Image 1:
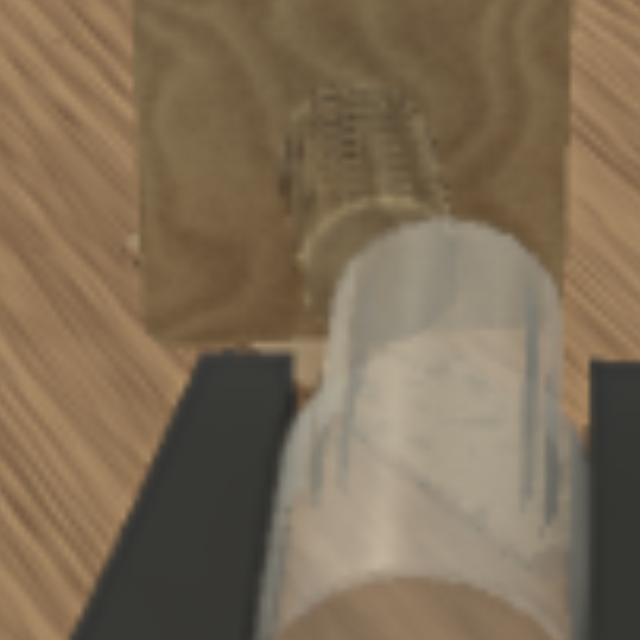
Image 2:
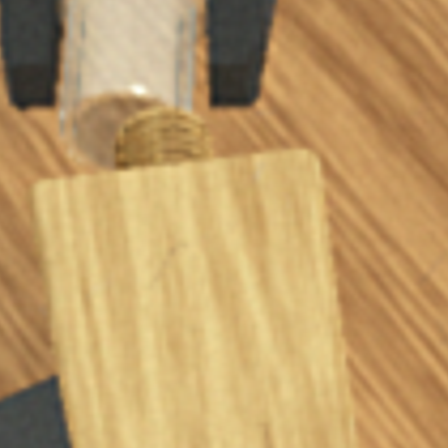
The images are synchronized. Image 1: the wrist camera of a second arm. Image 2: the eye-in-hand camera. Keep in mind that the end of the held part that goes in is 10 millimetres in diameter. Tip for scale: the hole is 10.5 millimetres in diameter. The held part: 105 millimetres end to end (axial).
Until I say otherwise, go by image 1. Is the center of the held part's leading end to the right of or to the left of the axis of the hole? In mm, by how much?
Left, 4.0 mm
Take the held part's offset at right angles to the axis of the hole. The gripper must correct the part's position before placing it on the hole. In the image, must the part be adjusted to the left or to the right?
To the right
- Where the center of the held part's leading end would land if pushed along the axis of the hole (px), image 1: (380, 292)
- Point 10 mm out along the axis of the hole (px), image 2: (119, 210)
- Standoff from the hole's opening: 2.1 mm
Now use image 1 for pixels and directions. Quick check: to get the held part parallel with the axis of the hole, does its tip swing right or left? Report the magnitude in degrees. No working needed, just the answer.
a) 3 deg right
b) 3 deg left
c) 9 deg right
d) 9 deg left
d
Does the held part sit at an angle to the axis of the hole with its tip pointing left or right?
Right
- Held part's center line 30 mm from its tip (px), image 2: (199, 374)
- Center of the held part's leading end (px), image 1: (382, 274)
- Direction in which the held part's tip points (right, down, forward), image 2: [-0.15, -0.84, 0.53]
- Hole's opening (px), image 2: (125, 135)
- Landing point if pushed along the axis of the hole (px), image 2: (162, 124)
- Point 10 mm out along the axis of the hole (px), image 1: (453, 236)
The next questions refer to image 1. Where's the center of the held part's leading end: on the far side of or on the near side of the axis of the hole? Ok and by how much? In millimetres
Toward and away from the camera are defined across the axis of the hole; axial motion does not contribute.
Near side, 1.3 mm
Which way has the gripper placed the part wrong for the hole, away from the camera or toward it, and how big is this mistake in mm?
Toward the camera, 1.3 mm.
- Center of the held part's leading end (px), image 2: (161, 140)
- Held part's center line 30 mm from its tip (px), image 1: (334, 55)
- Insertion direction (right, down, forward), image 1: [-0.04, 0.45, -0.89]
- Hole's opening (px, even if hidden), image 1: (447, 318)
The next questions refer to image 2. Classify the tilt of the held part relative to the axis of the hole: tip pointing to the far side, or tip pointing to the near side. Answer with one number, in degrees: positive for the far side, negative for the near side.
+1
